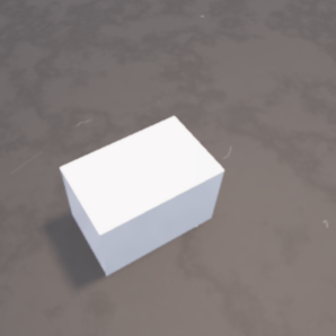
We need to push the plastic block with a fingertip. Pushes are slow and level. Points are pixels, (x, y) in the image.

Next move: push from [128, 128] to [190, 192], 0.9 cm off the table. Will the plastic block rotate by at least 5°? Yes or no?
Yes
